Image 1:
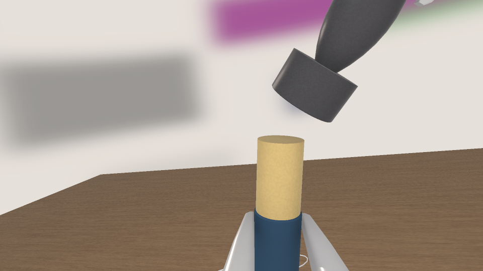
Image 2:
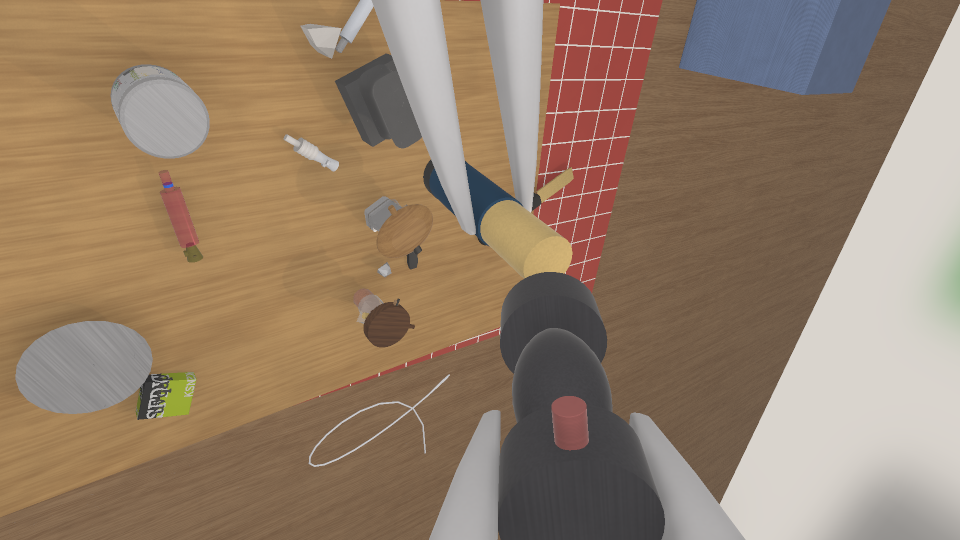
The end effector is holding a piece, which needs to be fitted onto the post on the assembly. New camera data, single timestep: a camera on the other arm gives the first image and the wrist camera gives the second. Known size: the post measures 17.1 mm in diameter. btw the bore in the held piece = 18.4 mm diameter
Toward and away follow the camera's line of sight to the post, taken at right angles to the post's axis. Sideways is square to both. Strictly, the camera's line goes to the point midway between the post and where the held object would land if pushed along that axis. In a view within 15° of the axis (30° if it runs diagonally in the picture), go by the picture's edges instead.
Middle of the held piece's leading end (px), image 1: [301, 102]
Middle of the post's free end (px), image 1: [280, 139]
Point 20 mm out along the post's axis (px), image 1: [282, 84]
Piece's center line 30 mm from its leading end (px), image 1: [350, 29]
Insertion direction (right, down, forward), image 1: [-0.01, 0.99, 0.17]
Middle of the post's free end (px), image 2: [548, 262]
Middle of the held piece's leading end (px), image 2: [549, 316]
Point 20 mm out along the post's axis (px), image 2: [589, 296]
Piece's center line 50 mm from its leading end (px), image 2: [566, 432]
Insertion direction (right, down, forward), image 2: [-0.45, -0.47, 0.76]
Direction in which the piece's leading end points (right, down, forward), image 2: [0.05, -0.37, 0.93]
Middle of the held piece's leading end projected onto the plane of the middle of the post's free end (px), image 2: [524, 292]
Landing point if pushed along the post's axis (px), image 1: [299, 136]
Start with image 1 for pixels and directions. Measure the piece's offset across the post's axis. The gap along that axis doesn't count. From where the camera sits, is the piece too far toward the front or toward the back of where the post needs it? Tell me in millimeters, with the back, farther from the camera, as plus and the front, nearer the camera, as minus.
+8.8 mm
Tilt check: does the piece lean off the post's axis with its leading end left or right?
Left
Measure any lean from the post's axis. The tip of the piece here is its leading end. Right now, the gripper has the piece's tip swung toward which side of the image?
Left
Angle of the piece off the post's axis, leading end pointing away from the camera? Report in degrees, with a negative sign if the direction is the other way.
10.0
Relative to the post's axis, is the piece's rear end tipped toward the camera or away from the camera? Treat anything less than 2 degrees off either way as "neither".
Toward
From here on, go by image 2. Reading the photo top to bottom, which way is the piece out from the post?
Toward the bottom
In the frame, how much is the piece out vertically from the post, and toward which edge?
11.2 mm, toward the bottom edge
